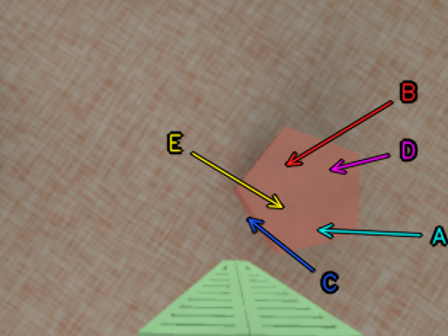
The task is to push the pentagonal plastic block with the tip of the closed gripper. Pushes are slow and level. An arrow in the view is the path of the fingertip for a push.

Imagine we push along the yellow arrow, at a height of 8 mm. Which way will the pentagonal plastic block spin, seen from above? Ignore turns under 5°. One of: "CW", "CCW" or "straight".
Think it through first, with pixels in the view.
The push goes from (192, 153) to (281, 206).
In the view, it goes mostly right.
The center of mass is at (297, 192).
The push's line passes below the center of mass.
Pushing right, below the center of mass, turns it counterclockwise.
Answer: CCW
